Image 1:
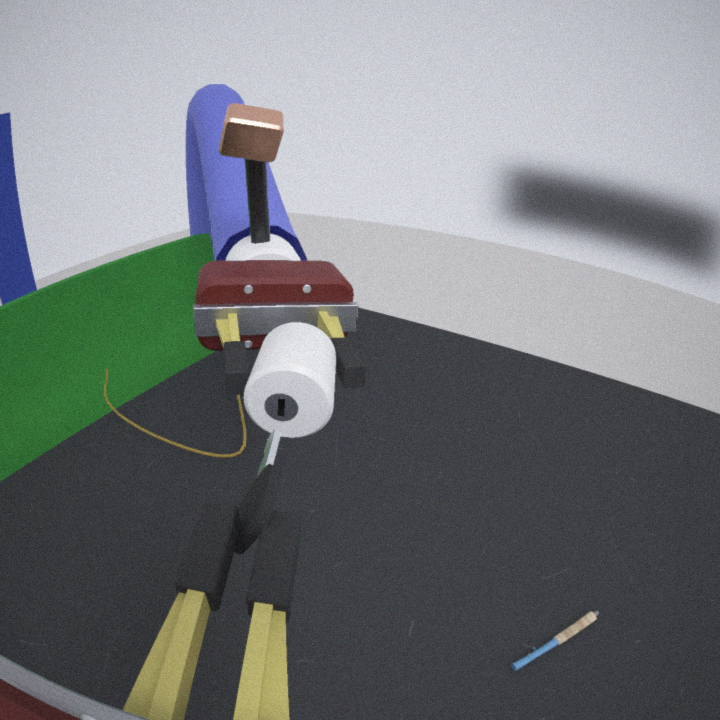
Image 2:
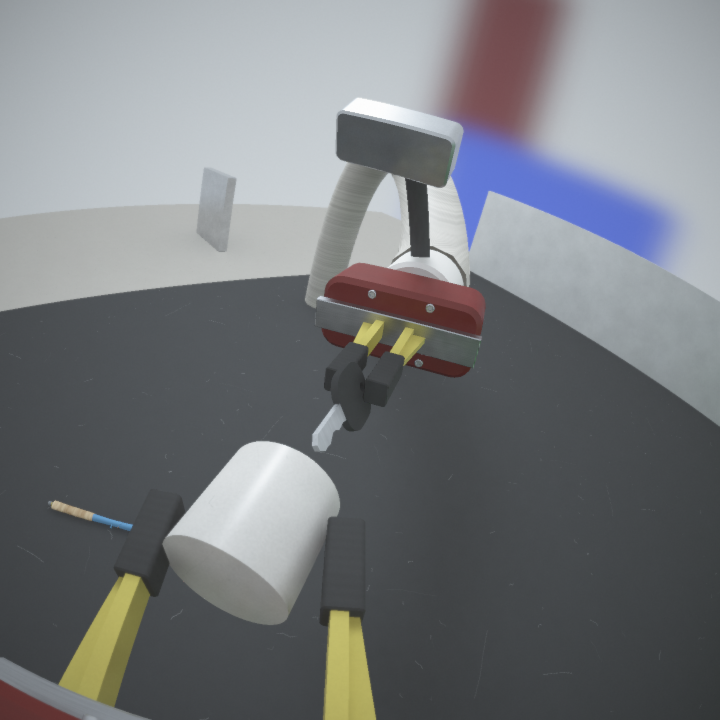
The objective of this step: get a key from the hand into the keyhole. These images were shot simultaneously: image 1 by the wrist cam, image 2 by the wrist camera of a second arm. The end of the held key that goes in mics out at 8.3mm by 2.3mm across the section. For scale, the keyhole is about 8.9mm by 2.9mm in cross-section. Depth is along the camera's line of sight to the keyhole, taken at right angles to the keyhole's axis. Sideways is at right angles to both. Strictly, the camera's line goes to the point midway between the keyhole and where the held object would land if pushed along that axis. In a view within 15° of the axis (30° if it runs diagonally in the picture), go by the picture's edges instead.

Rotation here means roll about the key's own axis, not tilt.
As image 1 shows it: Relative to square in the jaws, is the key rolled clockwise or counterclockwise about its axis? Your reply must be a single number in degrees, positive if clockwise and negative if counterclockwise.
27
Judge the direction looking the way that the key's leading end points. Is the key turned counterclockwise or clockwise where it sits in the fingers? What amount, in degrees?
27° clockwise
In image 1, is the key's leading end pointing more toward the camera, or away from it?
away
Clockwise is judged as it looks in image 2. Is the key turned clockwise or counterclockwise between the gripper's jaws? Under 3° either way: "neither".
counterclockwise
